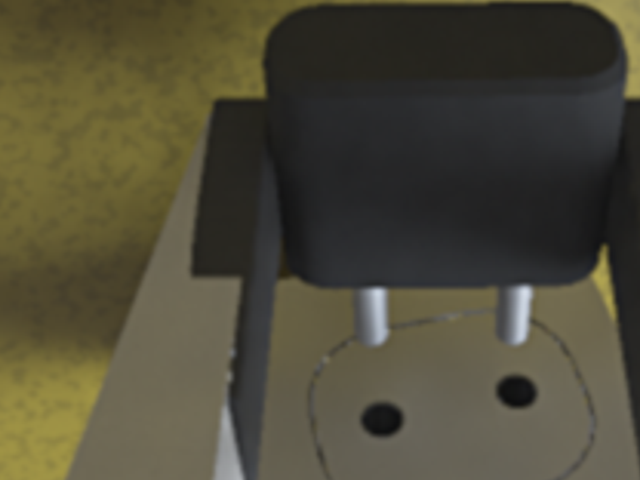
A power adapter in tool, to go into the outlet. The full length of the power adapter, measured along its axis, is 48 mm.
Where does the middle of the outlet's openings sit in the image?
(450, 405)
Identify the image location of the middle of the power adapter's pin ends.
(440, 335)
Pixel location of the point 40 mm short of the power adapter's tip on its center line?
(443, 99)
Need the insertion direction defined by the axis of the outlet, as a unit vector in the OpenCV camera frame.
[0.01, 0.71, 0.71]
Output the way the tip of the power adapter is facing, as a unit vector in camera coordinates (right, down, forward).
[0.02, 0.75, 0.66]
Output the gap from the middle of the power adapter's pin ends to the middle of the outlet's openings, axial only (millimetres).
7 mm
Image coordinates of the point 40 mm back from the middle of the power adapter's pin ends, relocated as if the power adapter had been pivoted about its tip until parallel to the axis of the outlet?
(447, 112)
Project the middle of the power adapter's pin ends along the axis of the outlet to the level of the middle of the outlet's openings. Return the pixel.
(439, 368)
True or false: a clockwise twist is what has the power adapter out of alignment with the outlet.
True
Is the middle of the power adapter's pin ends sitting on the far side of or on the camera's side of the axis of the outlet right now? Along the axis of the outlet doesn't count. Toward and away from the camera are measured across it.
far side
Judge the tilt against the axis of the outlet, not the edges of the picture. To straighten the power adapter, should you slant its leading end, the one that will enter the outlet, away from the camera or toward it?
away
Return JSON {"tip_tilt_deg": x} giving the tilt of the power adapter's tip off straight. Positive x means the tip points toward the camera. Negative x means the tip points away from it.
{"tip_tilt_deg": 3}
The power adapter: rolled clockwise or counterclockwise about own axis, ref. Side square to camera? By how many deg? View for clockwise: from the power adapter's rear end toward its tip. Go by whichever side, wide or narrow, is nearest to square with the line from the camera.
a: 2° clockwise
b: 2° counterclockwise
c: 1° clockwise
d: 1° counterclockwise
b
